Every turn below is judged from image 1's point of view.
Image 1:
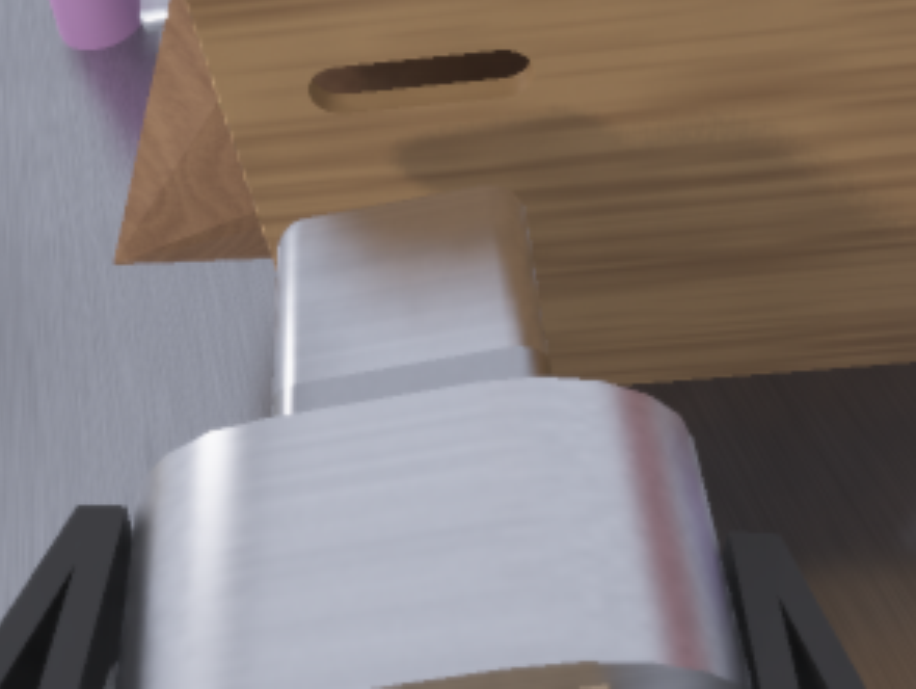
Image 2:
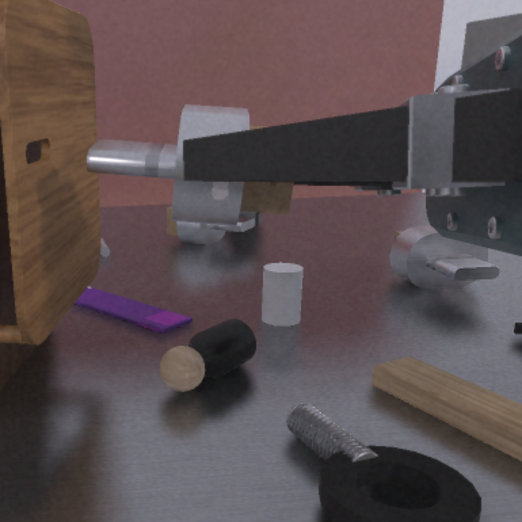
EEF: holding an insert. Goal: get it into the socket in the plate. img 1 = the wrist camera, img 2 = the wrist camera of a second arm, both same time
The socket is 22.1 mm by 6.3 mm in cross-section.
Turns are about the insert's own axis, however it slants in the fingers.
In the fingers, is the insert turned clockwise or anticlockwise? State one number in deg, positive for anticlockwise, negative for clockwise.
+13
